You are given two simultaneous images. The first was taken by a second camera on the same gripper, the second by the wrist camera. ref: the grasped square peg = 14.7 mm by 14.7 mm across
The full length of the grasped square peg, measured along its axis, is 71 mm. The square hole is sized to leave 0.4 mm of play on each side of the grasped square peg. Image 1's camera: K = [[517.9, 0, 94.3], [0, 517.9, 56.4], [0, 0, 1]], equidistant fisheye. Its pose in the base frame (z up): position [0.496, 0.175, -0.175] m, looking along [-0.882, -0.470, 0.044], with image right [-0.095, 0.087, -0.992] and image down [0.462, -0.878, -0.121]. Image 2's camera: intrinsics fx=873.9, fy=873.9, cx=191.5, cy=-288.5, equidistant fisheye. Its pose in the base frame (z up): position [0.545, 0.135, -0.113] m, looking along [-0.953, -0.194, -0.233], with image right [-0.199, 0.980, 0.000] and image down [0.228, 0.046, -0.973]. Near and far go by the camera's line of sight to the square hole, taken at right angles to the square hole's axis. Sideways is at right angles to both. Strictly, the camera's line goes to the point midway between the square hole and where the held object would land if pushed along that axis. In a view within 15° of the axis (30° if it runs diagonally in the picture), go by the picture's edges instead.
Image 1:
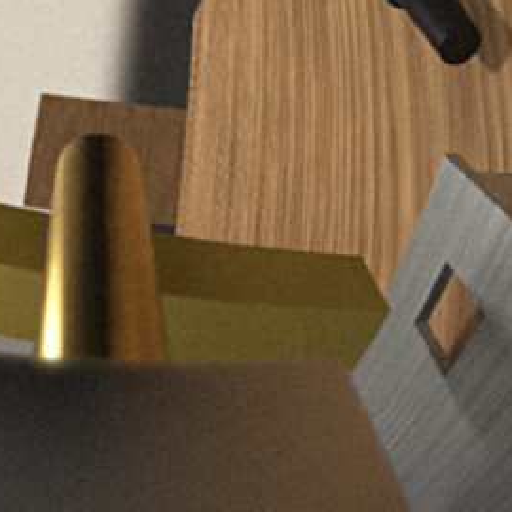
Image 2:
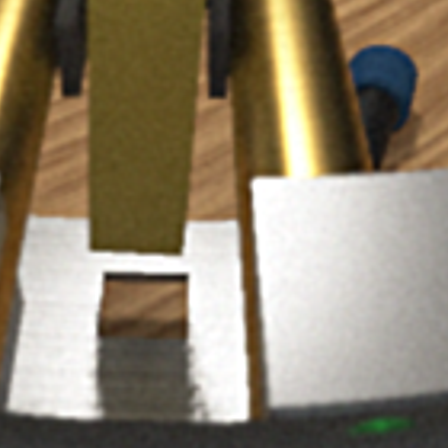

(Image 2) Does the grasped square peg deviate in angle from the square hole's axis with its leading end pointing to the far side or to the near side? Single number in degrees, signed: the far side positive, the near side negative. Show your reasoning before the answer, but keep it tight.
Leading end at (138, 222)
30 mm back along its center line: (144, 81)
If it were straight, that would be at (131, 82)
The difference has a component of 0.6 px to the far side
At about 4.17 px/mm, that's 0.6 / 4.17 = 0.1 mm
Its tail end leans asin(0.1 / 30) = 0° that way
=> 0
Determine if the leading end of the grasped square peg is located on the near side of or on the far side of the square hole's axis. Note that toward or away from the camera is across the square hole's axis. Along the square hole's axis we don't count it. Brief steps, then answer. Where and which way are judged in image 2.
Image 2: leading end at (138, 222), square hole at (144, 303)
Image 1: leading end at (357, 314), square hole at (446, 319)
Let g be the gap along the axis, d the offset away from image 2's camera, and s the offset to the right in image 2
s ≈ -0.3 mm
In image 2 it looks 13.7 mm out along the axis: 0.61 g + 0.79 d = 13.7
In image 1 it looks -2.2 mm across the axis (down is positive): -0.65 d - 0.76 s = -2.2
Solving: g = 17.6 mm, d = 3.7 mm
=> far side
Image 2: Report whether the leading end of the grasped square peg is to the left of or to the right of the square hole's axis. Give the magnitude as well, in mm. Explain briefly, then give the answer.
Leading end at (138, 222), square hole at (144, 303)
Gap along the axis ≈ 17.5 mm
Pushed straight in, it lands at (141, 287)
Its miss has a component of 2.0 px left
Scale that way ≈ 5.87 px/mm
Offset = 2.0 / 5.87 = 0.3 mm
=> 0.3 mm left
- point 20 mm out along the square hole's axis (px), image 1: (353, 326)
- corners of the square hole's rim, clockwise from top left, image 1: (446, 260), (485, 315), (444, 379), (413, 322)
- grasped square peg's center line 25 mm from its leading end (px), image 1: (221, 305)
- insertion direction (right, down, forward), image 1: [0.99, 0.12, -0.04]
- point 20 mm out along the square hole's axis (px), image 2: (140, 229)
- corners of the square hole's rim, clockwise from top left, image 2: (102, 269), (190, 271), (190, 338), (95, 336)
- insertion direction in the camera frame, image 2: [0.00, 0.97, 0.23]
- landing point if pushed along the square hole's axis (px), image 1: (436, 309)
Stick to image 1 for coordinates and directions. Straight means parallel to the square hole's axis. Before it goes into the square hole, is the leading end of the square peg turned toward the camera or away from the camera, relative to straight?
away
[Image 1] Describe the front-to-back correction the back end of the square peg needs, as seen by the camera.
Leaning away from the camera
